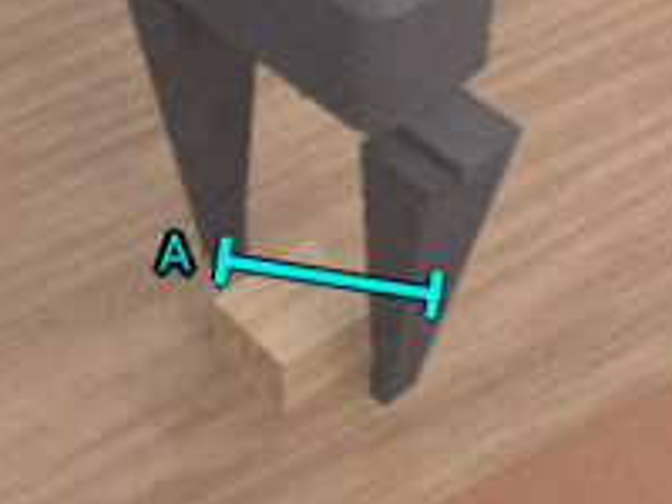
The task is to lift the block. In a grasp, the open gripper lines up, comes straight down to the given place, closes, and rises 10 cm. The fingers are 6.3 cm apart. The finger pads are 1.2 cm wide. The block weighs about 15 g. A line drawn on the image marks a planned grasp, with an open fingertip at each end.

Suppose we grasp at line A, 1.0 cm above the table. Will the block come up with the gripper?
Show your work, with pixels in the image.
Open fingertips: (223, 260) and (434, 294)
Way in: clear.
The fingers overlap it by 1.2 cm from their tips.
They meet a corner or a slope.
That's too steep for friction to hold.
Answer: No
